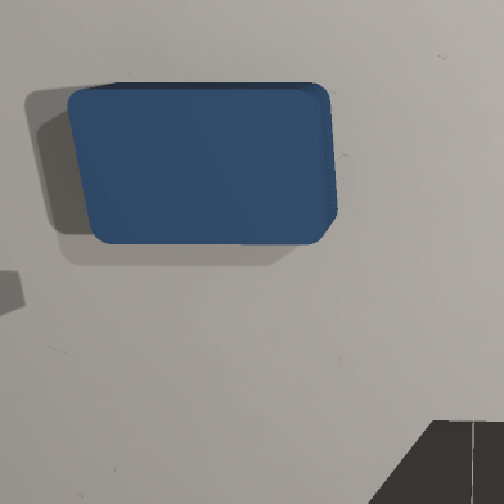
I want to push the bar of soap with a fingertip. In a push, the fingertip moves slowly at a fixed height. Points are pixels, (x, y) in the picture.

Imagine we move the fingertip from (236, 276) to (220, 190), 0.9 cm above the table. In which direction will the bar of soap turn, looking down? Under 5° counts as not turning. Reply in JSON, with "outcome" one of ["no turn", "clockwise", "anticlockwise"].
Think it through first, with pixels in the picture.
In the picture, it goes mostly up.
The center of mass is at (212, 162).
The push's line passes through the center of mass.
Pushing up, through the center of mass, slides it with almost no turn.
Answer: {"outcome": "no turn"}
